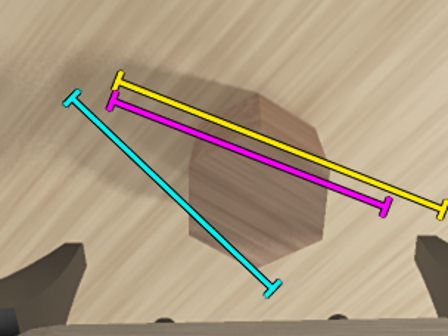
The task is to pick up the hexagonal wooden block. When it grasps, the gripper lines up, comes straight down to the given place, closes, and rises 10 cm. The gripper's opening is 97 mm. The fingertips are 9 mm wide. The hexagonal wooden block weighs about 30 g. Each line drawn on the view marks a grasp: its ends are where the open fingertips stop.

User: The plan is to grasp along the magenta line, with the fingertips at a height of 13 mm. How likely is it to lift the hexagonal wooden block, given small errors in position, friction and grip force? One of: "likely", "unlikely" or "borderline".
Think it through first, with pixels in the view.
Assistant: Open fingertips: (112, 100) and (385, 207)
Way in: clear.
The fingers overlap it by 22 mm from their tips.
Width at the pads: 44 mm
Once gripped, the pads press on it about 10° from head-on.
Weight: about 30 g
Center of mass: (256, 177), 6 mm horizontally from the middle of where it's gripped
The pads can hold that.
Answer: likely
